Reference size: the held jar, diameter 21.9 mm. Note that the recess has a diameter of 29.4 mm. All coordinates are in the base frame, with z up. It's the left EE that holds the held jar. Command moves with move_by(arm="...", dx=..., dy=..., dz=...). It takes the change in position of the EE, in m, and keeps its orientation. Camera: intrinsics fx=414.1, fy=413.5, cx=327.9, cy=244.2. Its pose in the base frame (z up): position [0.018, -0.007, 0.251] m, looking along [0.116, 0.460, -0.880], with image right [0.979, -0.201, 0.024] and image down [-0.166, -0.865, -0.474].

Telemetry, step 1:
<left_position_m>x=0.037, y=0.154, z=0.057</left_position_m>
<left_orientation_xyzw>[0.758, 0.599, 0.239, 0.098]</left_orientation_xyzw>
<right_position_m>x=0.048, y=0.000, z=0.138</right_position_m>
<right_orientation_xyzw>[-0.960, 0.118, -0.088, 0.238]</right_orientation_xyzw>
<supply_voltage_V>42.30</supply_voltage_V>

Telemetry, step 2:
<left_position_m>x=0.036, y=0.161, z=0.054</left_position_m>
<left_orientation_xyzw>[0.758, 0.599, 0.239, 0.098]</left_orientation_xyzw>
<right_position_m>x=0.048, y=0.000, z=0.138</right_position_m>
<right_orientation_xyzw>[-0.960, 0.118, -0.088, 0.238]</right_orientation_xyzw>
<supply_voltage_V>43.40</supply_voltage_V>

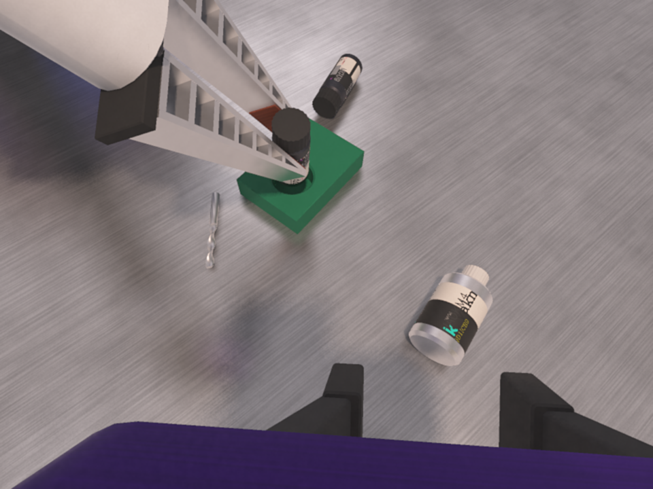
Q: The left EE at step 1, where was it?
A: x=0.037, y=0.154, z=0.057
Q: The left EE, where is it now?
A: x=0.036, y=0.161, z=0.054
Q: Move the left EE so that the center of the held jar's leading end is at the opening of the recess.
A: move_by(arm="left", dx=0.001, dy=0.007, dz=-0.012)
